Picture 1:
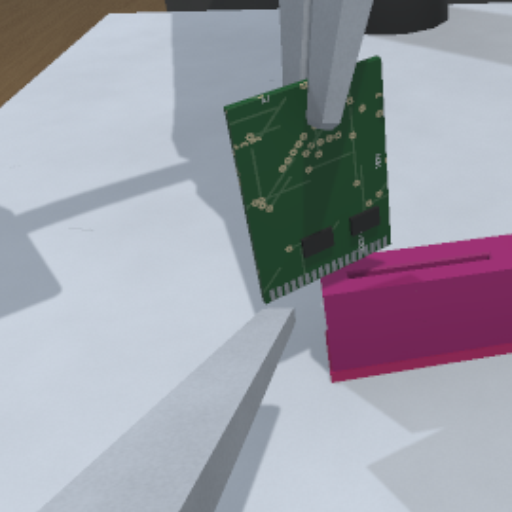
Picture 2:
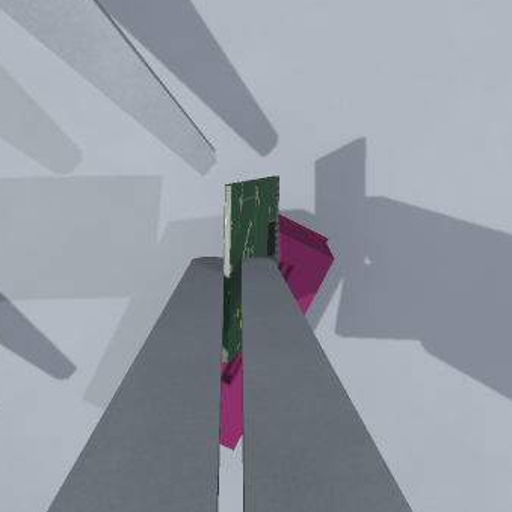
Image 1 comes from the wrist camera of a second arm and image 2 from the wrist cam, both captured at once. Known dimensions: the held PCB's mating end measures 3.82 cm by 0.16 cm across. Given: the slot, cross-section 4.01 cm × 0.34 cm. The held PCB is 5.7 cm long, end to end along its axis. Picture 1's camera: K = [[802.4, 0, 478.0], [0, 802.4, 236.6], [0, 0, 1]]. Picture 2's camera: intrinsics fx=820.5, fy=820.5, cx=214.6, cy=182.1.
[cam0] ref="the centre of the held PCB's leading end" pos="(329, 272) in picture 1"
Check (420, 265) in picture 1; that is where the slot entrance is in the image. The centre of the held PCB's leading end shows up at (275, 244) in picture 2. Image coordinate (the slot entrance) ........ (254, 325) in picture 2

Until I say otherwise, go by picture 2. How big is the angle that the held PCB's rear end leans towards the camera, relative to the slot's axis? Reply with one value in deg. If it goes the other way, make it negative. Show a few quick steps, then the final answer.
Tip at (275, 244)
50 mm back along its center line: (234, 269)
If it were straight, that would be at (287, 295)
The difference has a component of 30.9 px nearer to the camera
At about 4.39 px/mm, that's 30.9 / 4.39 = 7.0 mm
Its rear end leans asin(7.0 / 50) = 8° that way, so its tip points further from the camera
Answer: 8
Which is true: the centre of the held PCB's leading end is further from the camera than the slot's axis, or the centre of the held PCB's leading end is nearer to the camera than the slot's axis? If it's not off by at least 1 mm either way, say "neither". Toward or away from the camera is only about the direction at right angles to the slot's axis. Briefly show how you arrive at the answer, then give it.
Picture 2: tip at (275, 244), slot at (254, 325)
Picture 1: tip at (329, 272), slot at (420, 265)
Let g be the gap along the axis, d the offset away from picture 2's camera, and s the offset to the right in picture 2
s ≈ 9.0 mm
In picture 2 it looks -21.9 mm out along the axis: 0.32 g + 0.95 d - 0.05 s = -21.9
In picture 1 it looks 0.0 mm out along the axis: 0.88 g + 0.31 d + 0.35 s = 0.0
Solving: g = 5.0 mm, d = -24.3 mm
Answer: nearer
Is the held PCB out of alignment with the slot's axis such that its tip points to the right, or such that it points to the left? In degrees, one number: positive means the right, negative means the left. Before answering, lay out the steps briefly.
Tip at (275, 244)
50 mm back along its center line: (234, 269)
If it were straight, that would be at (287, 295)
The difference has a component of 48.3 px to the left
At about 4.52 px/mm, that's 48.3 / 4.52 = 10.7 mm
Its rear end leans asin(10.7 / 50) = 12° that way, so its tip points to the right
Answer: 12
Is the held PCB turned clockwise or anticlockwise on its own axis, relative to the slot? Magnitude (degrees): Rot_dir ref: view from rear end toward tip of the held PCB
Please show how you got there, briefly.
Across its tip, its midline runs from (273, 311) to (276, 176)
Matched to the slot, that would run from (245, 302) to (306, 183)
So it's rolled about 26° anticlockwise
Answer: 26° anticlockwise
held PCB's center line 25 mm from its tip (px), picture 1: (320, 197)
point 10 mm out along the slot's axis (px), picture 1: (418, 233)
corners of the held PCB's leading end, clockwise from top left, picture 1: (263, 301), (387, 242), (391, 245), (266, 304)
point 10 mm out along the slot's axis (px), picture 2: (255, 336)
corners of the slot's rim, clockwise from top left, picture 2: (280, 262), (291, 267), (229, 385), (219, 380)
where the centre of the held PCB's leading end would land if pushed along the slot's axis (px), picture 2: (274, 239)
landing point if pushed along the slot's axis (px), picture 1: (331, 288)
